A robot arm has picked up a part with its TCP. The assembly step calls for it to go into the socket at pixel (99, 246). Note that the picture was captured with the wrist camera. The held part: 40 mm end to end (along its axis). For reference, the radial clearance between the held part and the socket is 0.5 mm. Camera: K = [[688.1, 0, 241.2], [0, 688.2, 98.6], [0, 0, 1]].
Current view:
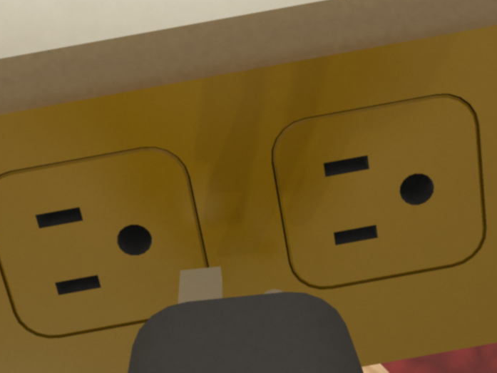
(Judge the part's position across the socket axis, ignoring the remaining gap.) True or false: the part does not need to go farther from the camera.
True
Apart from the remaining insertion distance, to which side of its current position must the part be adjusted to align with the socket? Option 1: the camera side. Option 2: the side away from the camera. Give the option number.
1
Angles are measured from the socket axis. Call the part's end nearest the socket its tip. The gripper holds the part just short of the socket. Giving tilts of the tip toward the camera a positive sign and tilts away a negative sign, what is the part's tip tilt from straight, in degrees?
-4°
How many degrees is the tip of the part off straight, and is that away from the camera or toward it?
4°, away from the camera
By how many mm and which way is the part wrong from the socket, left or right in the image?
23 mm right
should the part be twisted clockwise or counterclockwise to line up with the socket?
counterclockwise
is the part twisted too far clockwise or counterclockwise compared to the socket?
clockwise
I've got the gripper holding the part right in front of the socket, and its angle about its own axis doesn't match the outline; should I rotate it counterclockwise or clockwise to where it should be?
Rotate it 5° counterclockwise.
